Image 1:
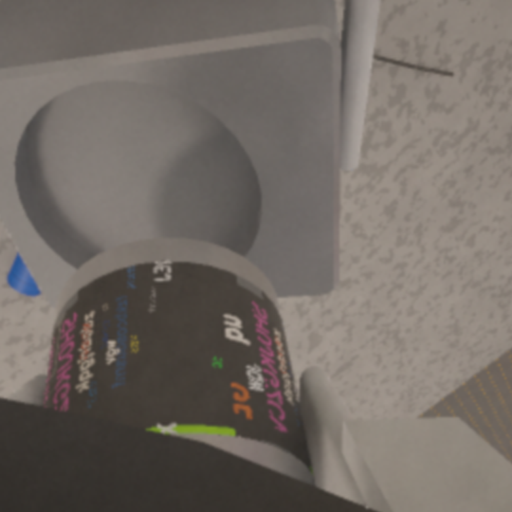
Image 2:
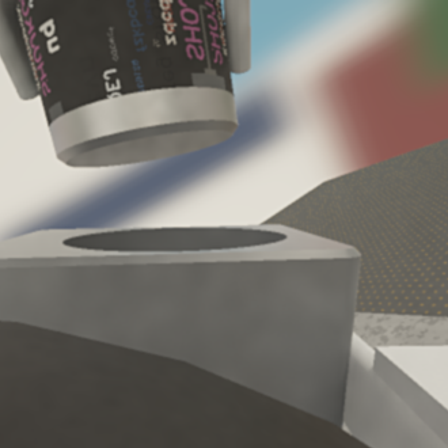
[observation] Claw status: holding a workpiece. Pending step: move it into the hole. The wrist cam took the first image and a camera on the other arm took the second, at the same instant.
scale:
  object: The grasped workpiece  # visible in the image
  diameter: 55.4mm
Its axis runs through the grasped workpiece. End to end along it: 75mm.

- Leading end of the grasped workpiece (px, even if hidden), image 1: (170, 320)
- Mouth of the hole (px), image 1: (140, 206)
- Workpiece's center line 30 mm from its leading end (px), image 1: (174, 420)
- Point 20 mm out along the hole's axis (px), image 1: (126, 258)
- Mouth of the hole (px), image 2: (176, 236)
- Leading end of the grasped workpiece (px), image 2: (150, 151)
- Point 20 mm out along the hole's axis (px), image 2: (173, 161)
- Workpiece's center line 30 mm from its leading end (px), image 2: (127, 39)
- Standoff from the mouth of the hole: 24.3 mm
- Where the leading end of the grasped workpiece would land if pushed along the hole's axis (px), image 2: (154, 231)
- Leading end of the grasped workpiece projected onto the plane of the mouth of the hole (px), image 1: (181, 256)
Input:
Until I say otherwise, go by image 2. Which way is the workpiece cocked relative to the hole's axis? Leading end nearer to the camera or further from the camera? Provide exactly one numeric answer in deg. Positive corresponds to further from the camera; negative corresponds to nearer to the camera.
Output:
-2
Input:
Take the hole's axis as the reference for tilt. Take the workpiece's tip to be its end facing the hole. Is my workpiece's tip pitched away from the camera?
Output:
No.
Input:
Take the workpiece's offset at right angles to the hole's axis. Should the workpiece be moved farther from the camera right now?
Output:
No
